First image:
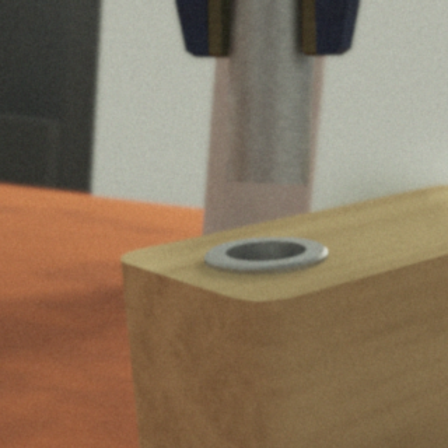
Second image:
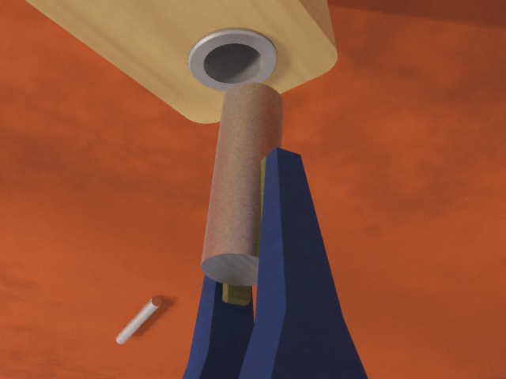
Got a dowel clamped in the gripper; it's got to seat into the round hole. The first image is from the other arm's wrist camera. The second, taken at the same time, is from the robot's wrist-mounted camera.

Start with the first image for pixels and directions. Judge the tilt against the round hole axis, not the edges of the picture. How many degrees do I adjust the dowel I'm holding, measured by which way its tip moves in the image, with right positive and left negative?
5°
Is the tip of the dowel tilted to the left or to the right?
The tip is tilted to the left.
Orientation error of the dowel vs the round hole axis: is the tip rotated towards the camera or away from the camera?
towards
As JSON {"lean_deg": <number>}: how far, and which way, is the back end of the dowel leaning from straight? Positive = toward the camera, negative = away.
{"lean_deg": -9}
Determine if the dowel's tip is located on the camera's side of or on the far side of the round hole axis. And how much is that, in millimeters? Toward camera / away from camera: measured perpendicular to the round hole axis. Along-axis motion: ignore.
camera's side, 2.9 mm
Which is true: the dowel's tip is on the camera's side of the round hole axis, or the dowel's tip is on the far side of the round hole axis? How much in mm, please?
camera's side, 2.9 mm
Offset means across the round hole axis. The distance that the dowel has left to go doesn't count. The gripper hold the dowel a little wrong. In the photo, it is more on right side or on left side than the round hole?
Right side
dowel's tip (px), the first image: (267, 182)
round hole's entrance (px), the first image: (266, 250)
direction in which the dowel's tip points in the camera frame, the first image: [-0.04, 0.99, 0.16]
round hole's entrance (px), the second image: (233, 64)
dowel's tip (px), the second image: (253, 104)
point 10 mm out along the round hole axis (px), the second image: (237, 107)
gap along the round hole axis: 9.9 mm
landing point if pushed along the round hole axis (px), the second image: (248, 61)
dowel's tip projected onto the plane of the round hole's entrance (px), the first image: (271, 255)
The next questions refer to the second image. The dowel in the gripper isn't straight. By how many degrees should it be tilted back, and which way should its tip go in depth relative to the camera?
6°, tip toward the camera
